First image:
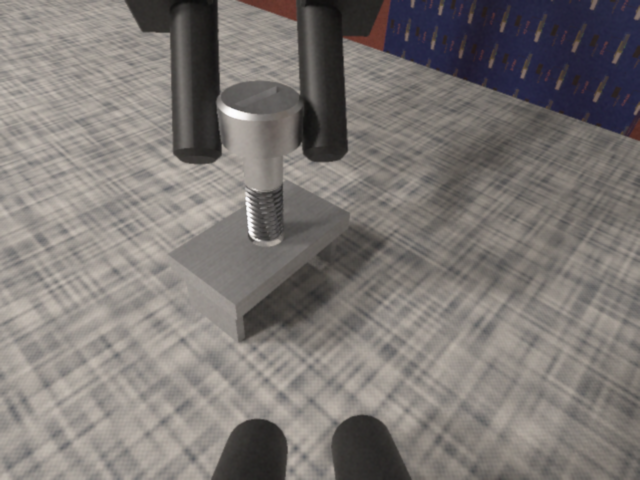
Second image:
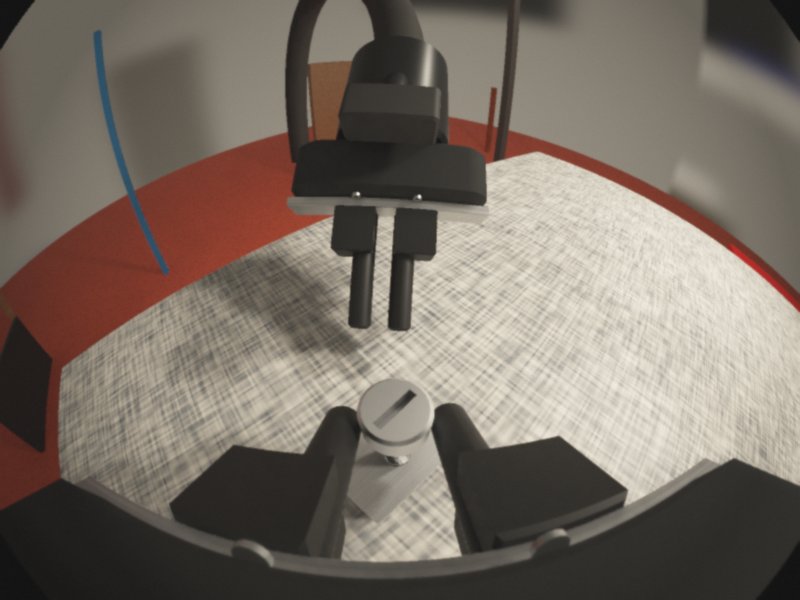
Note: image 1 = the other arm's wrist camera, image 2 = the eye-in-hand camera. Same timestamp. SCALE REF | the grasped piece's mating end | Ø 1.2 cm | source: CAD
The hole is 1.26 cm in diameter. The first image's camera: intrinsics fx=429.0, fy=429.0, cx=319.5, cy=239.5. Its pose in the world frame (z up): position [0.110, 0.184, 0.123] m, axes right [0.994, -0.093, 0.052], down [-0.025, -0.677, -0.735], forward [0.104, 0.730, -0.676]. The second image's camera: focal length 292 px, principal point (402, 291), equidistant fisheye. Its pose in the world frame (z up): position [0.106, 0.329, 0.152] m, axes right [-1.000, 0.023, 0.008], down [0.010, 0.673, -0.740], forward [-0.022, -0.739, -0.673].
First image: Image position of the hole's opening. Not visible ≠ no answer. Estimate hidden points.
(266, 233)
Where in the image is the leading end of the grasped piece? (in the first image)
(266, 231)
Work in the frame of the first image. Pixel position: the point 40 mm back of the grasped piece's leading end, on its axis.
(261, 122)
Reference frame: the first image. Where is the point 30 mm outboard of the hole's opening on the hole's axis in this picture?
(263, 157)
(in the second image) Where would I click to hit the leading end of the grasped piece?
(396, 452)
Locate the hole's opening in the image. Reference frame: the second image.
(396, 453)
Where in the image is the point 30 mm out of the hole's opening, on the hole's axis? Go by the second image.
(395, 430)
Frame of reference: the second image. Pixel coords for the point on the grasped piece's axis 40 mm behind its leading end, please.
(395, 418)
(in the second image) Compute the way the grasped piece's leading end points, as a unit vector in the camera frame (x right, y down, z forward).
[-0.01, 0.74, 0.67]
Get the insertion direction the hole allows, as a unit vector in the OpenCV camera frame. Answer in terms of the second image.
[-0.01, 0.74, 0.67]
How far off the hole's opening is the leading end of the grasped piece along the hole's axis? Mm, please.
1.1 mm
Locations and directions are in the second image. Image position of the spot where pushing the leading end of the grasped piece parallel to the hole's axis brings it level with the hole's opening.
(396, 453)
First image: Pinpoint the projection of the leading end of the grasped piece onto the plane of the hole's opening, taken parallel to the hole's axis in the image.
(266, 233)
